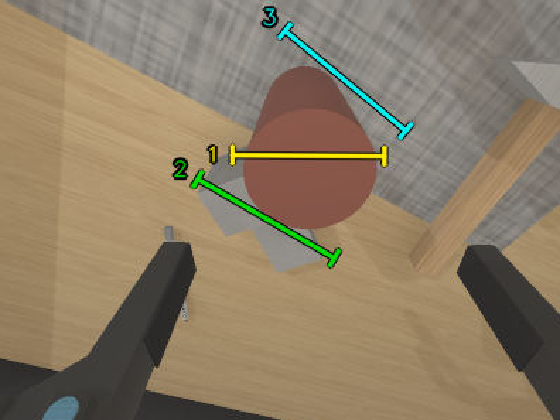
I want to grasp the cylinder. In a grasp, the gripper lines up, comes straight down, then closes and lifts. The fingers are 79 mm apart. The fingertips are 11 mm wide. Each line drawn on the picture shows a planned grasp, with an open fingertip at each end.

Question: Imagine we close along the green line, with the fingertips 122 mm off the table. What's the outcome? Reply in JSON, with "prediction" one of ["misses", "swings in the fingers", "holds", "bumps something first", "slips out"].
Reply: {"prediction": "misses"}
